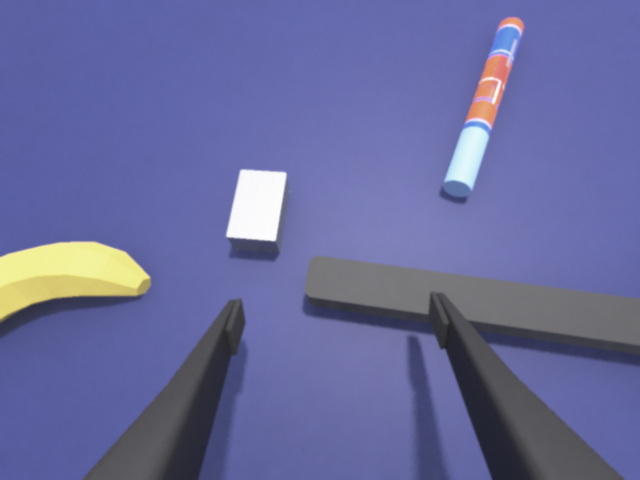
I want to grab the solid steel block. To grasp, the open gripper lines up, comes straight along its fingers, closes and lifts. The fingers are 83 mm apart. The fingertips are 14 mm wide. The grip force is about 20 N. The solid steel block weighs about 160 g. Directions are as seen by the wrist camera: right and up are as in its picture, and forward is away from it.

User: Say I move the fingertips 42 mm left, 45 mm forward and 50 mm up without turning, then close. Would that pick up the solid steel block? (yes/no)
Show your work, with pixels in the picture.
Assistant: Open fingertips: [185, 207] and [332, 201]
Their height above the table: 15 mm
Way in: clear.
The fingers overlap it by 13 mm from their tips.
Width at the pads: 28 mm
Once gripped, the pads press on it about 5° from head-on.
Weight: about 160 g
Center of mass: [260, 211]
The pads can hold that.
Answer: yes
